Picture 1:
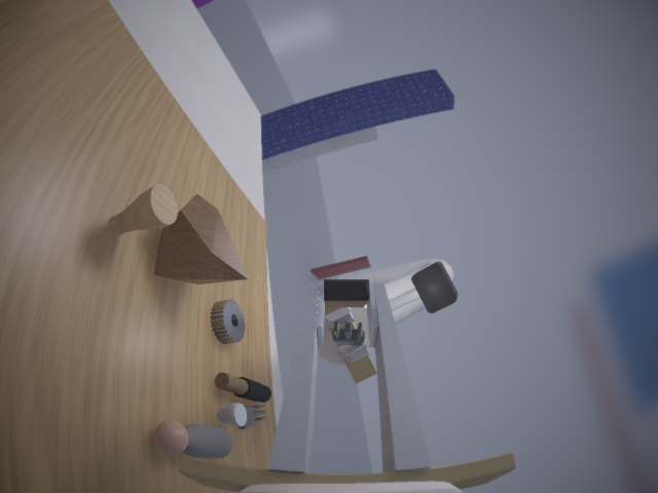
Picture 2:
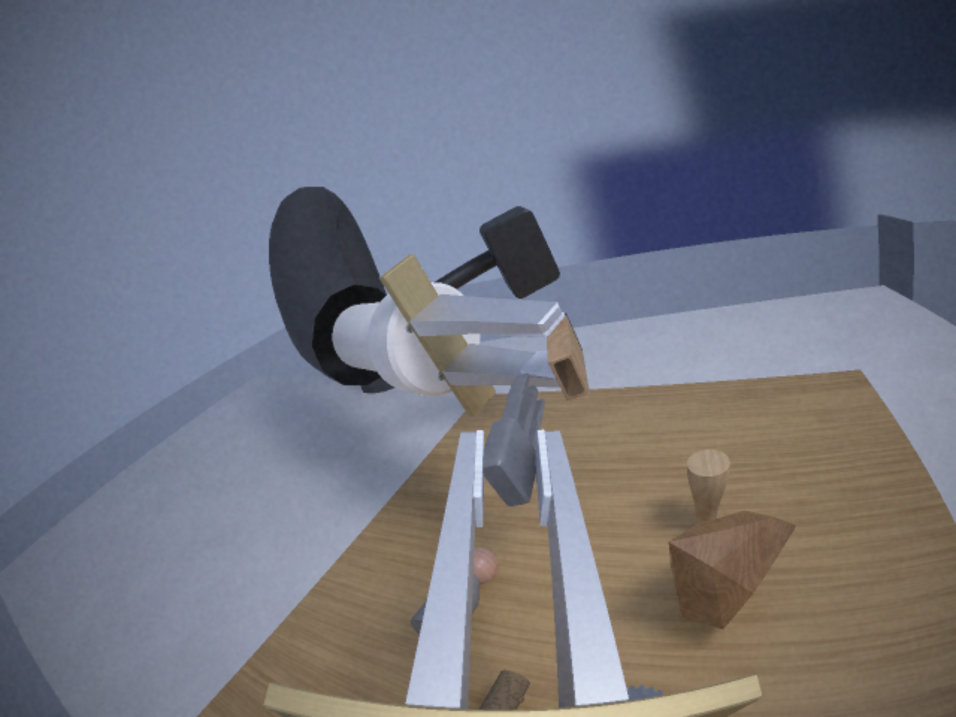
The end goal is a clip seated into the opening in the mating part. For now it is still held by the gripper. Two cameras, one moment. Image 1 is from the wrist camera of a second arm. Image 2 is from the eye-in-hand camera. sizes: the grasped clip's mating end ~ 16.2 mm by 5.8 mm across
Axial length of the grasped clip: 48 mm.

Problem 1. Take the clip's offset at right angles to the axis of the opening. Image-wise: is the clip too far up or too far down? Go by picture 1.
Too far down
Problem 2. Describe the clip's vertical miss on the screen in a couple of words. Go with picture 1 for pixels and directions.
Too far down
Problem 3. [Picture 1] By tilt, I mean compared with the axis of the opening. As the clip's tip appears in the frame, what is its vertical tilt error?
Tip tilted up
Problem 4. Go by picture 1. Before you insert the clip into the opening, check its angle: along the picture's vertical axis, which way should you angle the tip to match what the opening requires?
Down
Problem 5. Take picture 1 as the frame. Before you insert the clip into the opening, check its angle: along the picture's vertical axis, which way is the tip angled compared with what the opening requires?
Up
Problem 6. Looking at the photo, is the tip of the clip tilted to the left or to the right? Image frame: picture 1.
To the left.
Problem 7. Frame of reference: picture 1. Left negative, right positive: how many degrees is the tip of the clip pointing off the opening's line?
-3°
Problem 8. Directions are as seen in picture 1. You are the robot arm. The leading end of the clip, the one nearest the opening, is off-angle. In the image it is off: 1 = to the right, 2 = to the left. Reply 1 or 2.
2
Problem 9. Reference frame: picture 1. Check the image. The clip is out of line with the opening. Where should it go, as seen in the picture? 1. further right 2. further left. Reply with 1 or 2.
2
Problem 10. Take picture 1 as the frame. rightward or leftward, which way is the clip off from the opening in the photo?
rightward
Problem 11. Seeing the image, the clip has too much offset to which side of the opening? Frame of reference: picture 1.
The right
